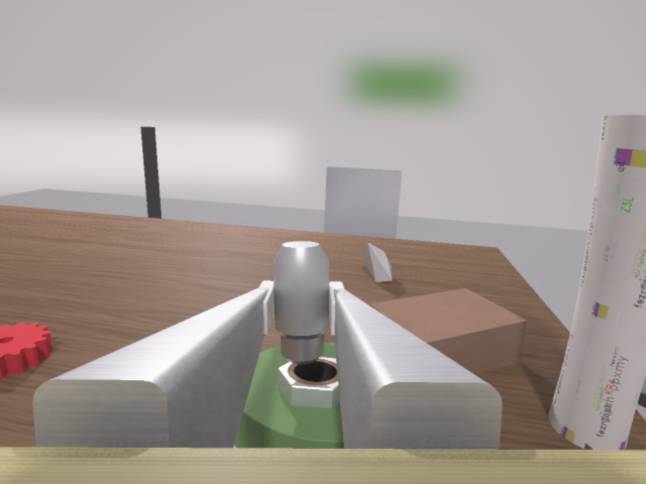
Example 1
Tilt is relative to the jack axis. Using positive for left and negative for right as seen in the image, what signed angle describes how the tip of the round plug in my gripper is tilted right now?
-3°

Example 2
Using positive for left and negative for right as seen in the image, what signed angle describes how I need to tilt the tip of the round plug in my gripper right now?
3°

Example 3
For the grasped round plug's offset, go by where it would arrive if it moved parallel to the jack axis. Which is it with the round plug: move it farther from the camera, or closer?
Move it farther from the camera, 2.2 mm.

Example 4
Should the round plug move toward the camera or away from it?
away

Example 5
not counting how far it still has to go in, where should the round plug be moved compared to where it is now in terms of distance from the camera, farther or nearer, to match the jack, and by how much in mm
farther, 2.2 mm

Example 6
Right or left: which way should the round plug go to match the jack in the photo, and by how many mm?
Right, 5.5 mm

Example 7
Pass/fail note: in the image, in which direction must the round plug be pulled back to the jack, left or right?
Right

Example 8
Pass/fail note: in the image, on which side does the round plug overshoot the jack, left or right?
Left
